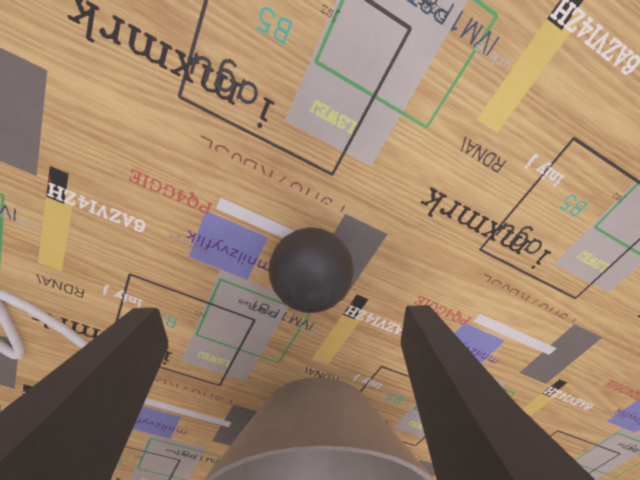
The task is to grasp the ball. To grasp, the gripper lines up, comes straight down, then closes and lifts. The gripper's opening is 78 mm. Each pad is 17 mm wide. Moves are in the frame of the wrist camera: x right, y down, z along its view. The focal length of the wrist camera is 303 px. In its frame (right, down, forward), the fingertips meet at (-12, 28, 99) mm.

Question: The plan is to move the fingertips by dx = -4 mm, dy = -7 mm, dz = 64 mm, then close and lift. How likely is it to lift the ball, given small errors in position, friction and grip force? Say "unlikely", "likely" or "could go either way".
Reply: likely

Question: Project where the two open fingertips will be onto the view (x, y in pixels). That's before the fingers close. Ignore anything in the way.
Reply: (217, 278) and (362, 277)
